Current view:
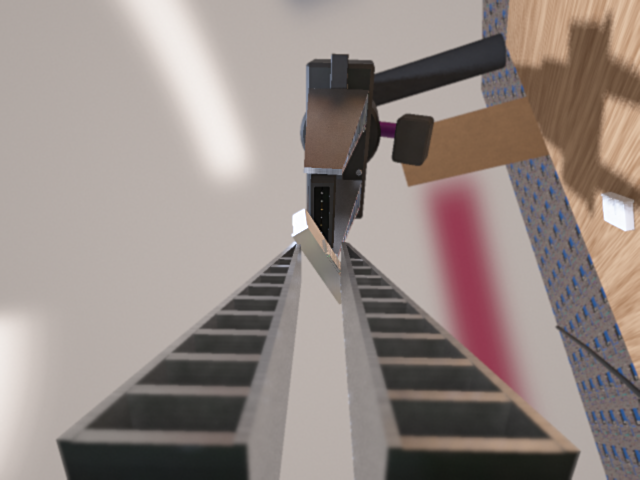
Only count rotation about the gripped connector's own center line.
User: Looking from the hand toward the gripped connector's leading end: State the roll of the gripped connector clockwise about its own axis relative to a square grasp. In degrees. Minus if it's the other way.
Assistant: -31.4

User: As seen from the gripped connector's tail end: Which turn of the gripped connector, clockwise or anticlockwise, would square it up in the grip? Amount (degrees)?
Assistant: 31.4 degrees clockwise

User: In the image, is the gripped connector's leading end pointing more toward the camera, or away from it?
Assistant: Away
